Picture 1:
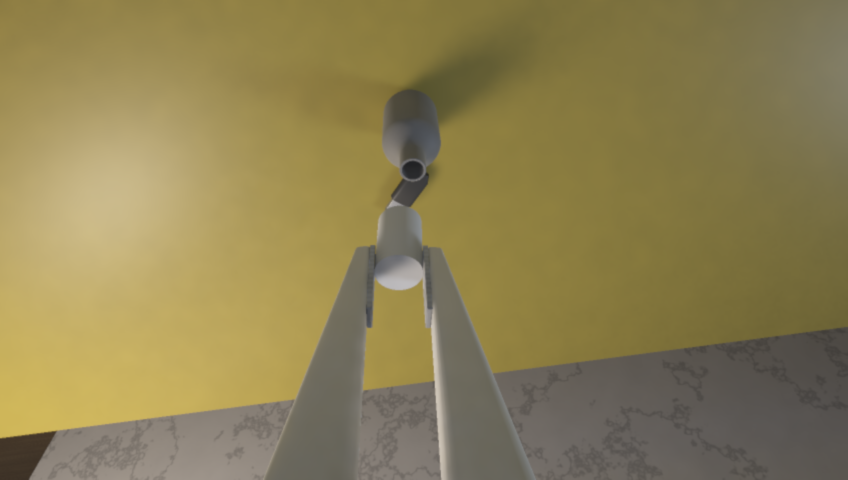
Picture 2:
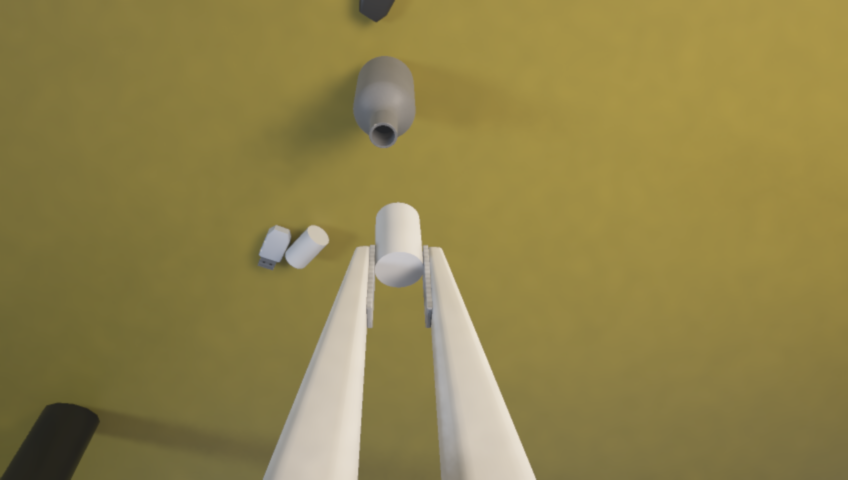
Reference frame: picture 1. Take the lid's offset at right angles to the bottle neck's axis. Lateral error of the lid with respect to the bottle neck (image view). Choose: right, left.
Left
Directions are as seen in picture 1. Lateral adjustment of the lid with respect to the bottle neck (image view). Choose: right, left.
Right
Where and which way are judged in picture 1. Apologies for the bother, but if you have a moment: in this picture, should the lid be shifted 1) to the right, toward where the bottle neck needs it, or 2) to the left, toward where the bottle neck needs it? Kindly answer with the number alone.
1
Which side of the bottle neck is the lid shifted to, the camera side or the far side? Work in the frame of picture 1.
The camera side, 9.4 mm.
